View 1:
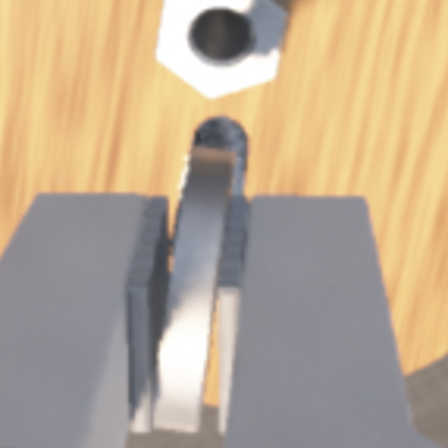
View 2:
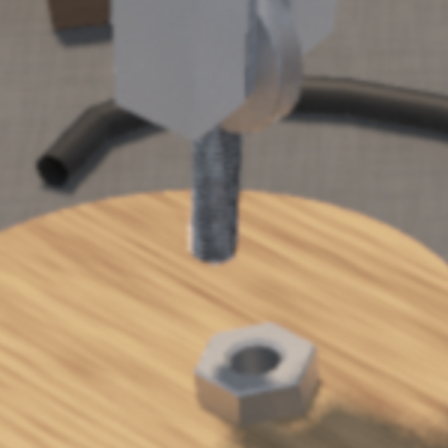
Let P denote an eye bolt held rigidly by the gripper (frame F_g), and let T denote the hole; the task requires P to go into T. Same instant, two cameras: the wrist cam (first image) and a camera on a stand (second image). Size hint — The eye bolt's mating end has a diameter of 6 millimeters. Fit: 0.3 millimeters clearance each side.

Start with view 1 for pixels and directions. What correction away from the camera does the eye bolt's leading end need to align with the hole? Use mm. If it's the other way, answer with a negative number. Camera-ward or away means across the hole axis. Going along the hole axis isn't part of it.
-4.0
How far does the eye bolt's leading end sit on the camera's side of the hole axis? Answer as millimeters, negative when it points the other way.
-4.0
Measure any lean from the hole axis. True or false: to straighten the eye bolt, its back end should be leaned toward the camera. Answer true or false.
false
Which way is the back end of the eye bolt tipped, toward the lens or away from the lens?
Toward the lens
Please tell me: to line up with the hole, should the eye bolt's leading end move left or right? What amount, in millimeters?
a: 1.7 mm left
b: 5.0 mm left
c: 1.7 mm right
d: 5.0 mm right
a
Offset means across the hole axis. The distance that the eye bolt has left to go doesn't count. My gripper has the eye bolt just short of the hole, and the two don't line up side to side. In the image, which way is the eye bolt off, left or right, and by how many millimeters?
Right, 1.7 mm
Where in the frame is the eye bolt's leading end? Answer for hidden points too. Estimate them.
(220,141)
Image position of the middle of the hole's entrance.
(220,37)
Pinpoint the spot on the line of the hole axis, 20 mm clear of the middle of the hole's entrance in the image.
(205,130)
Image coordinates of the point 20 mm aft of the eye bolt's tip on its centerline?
(206,227)
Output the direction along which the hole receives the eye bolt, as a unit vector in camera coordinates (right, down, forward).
[0.05, -0.34, 0.94]
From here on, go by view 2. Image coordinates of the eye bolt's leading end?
(213,250)
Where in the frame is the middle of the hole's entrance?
(255,356)
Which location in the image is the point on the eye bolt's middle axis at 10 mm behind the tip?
(216,185)
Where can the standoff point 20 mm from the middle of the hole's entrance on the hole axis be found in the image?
(243,220)
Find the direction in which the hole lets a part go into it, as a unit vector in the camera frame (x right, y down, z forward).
[0.06, 0.79, 0.61]
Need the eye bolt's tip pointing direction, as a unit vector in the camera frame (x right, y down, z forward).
[-0.06, 0.73, 0.68]
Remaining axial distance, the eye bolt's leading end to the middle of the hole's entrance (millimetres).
14.9 mm
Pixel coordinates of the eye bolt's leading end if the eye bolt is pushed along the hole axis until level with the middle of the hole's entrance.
(223,350)
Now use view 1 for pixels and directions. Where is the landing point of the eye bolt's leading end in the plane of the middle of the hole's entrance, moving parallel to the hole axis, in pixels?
(230,72)
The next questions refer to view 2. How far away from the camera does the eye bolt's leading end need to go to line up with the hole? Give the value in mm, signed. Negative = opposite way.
-1.8
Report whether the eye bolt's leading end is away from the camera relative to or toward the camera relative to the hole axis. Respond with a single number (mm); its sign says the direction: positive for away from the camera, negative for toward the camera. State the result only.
1.8
